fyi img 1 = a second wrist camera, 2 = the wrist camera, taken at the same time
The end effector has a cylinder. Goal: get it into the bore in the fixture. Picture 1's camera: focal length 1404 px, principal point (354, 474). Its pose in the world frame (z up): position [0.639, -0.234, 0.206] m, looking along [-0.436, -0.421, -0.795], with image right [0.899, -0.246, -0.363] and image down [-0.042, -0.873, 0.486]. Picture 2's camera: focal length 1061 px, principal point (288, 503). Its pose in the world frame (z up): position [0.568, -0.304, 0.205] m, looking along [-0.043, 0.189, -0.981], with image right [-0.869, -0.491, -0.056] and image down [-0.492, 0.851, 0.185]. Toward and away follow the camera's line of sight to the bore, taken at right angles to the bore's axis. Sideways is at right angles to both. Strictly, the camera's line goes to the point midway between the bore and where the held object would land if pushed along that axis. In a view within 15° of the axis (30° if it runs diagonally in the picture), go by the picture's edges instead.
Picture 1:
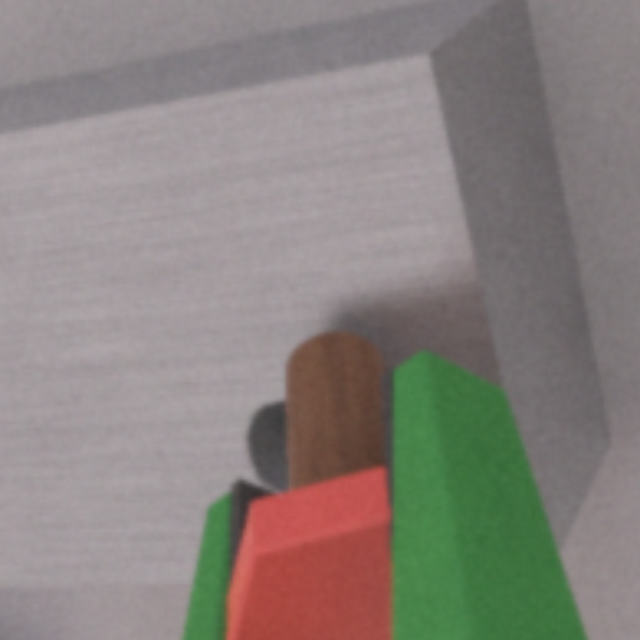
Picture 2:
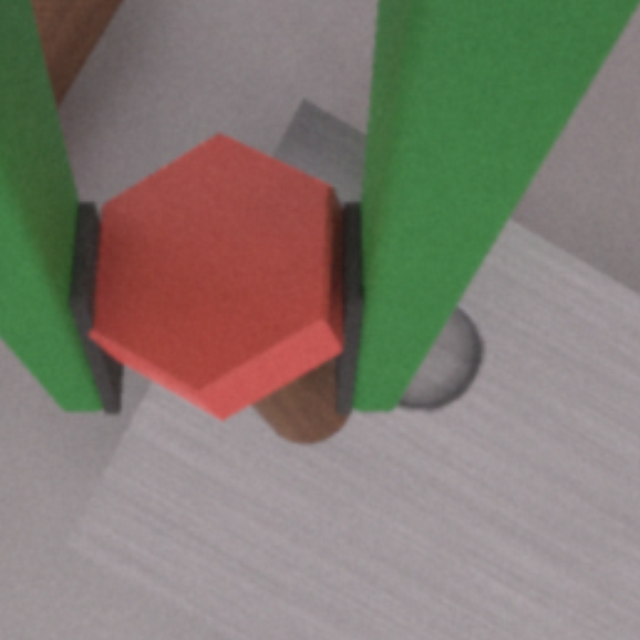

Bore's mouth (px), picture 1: (297, 454)
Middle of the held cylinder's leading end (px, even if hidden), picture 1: (335, 370)
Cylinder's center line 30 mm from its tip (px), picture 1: (350, 545)
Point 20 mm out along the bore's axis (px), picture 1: (227, 538)
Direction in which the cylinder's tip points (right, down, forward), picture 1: [-0.06, -0.64, 0.77]
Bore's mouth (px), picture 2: (425, 353)
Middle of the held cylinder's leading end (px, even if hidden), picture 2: (309, 400)
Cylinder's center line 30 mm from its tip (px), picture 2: (240, 304)
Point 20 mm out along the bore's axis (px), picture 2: (438, 362)
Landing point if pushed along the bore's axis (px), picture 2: (310, 398)
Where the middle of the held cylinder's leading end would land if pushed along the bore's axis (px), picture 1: (344, 360)
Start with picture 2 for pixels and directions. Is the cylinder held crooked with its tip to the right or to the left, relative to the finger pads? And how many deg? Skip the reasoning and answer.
Right, 14°
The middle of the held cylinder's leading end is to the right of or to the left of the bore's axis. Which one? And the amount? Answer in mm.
Left, 14 mm
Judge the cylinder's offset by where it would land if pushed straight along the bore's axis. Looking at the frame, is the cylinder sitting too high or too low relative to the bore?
Too low
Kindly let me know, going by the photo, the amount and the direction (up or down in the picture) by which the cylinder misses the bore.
Down, 6 mm
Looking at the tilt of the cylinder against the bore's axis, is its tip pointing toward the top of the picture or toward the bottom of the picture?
Down
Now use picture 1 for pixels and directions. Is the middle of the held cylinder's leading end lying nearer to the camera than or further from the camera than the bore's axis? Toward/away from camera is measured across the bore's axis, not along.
Nearer
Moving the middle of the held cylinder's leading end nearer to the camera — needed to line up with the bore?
No
